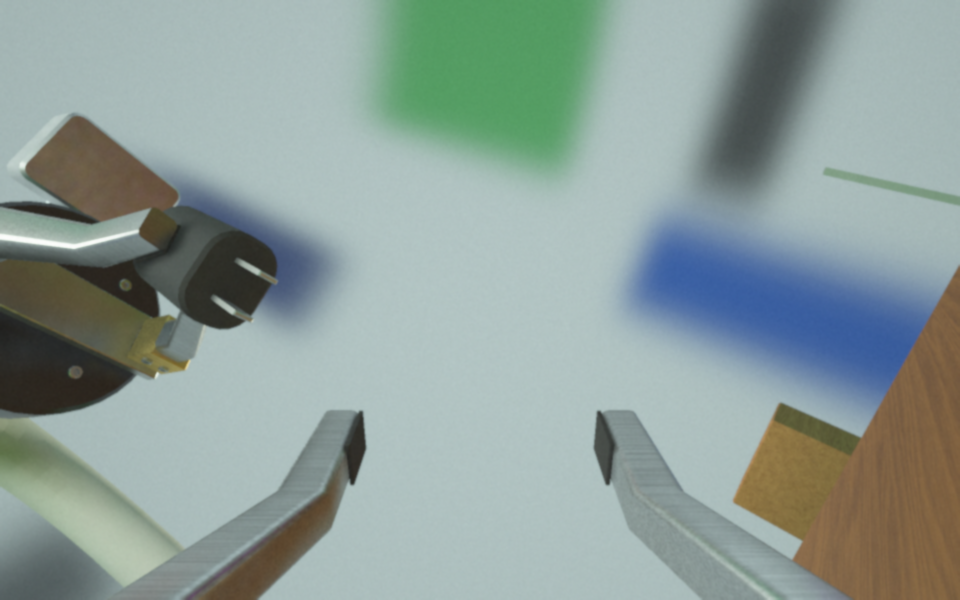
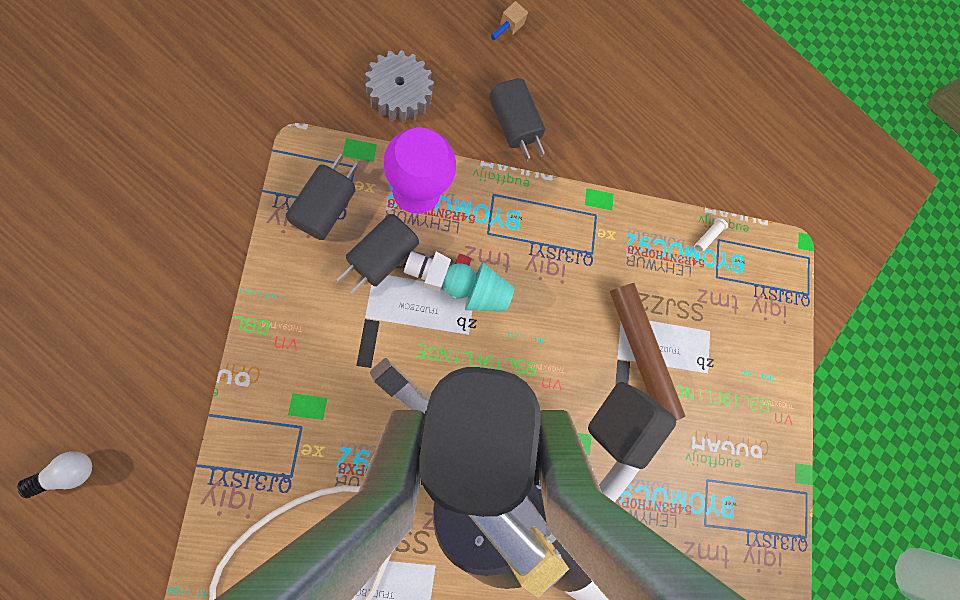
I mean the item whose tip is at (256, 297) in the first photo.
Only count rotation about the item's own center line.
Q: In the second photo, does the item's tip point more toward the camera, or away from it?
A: Away
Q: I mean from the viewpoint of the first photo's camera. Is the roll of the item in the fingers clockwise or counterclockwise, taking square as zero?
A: Counterclockwise
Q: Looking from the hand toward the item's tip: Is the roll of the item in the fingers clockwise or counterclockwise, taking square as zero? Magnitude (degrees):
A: Clockwise, 7.7°
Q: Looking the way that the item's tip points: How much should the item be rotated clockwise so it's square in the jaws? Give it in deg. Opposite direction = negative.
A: -7.7
